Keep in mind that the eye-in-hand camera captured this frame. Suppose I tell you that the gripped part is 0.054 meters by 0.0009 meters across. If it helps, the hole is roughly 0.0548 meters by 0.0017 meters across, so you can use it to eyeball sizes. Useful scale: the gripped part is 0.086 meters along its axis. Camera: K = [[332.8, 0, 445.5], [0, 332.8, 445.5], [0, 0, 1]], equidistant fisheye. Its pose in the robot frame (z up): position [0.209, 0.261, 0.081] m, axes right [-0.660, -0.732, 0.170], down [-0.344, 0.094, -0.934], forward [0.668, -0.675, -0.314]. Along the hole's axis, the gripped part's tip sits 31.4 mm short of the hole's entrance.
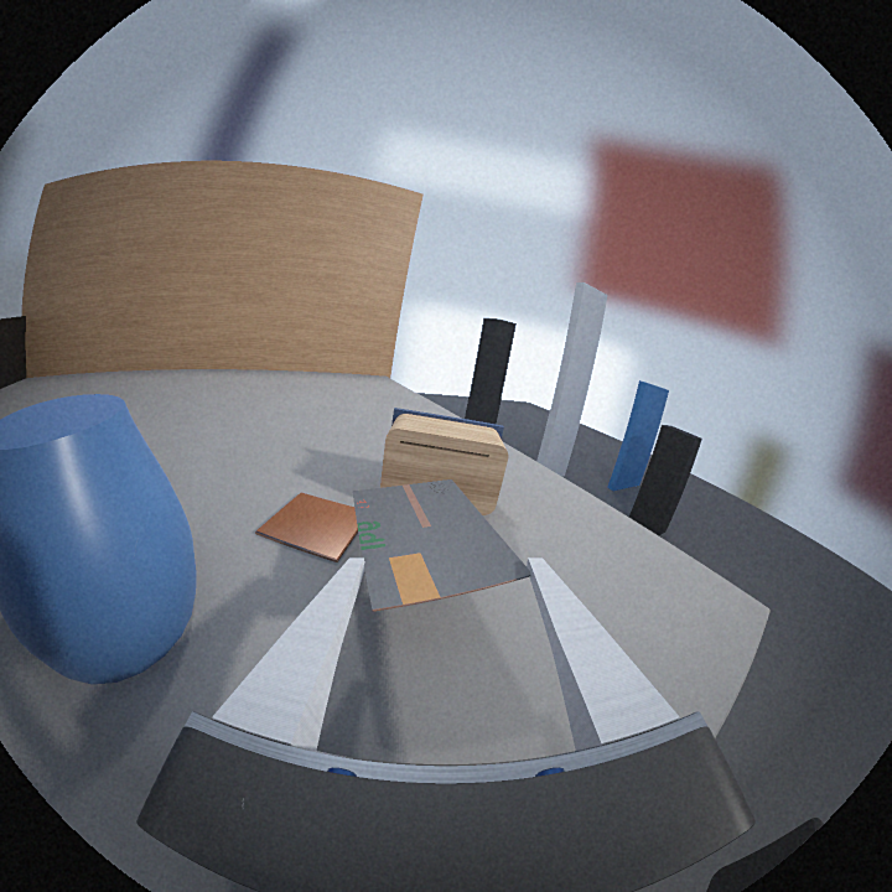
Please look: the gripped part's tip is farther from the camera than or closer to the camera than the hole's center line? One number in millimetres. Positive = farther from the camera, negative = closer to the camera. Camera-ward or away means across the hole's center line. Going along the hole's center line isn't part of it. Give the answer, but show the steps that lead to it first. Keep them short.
Tip at (403, 485), hole at (444, 449)
Gap along the axis ≈ 31.4 mm
Pushed straight in, it lands at (409, 463)
Its miss has a component of 19.7 px farther from the camera
Scale that way ≈ 1.53 px/mm
Offset = 19.7 / 1.53 = 12.9 mm
Answer: 12.9

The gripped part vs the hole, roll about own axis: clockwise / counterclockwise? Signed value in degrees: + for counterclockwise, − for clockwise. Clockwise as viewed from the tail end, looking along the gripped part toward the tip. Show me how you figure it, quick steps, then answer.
Across its tip, its midline runs from (355, 491) to (449, 480)
Matched to the hole, that would run from (355, 483) to (448, 487)
So it's rolled about 9° counterclockwise
Answer: 9

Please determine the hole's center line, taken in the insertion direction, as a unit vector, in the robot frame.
[0.75, -0.67, 0.00]

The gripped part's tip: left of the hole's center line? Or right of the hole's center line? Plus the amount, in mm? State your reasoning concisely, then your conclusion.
Tip at (403, 485), hole at (444, 449)
Gap along the axis ≈ 31.4 mm
Pushed straight in, it lands at (409, 463)
Its miss has a component of 33.5 px left
Scale that way ≈ 1.64 px/mm
Offset = 33.5 / 1.64 = 20.4 mm
Answer: Left, 20.4 mm

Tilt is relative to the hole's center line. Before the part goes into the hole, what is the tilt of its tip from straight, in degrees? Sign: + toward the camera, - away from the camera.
-3°

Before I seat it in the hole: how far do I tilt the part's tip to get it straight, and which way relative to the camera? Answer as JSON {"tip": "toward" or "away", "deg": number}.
{"tip": "toward", "deg": 3}

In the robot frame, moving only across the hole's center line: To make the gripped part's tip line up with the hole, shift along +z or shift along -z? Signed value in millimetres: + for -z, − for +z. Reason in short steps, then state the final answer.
Move right ≈ 20.4 mm, along [-0.67, -0.75, 0.02]
Move farther from the camera ≈ -12.8 mm, along [-0.01, -0.01, -1.00]
z: 20.4 × 0.02 + -12.8 × -1.0 = 13.2 mm
Answer: -13.2

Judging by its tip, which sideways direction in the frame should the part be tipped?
Right

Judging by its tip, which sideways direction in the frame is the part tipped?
Left

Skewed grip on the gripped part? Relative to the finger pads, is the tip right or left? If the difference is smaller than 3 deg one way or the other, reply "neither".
Left

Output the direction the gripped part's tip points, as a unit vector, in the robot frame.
[0.91, -0.41, -0.06]
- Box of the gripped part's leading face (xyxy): [355, 479, 449, 492]
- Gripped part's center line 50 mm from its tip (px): (427, 535)
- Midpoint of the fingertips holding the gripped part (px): (445, 564)
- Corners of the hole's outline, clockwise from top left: (401, 440), (488, 454), (487, 457), (401, 443)
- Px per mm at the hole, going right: 1.7
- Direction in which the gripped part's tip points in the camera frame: [-0.31, -0.29, 0.90]
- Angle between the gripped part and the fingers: 18 deg
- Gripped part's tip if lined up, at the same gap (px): (444, 469)
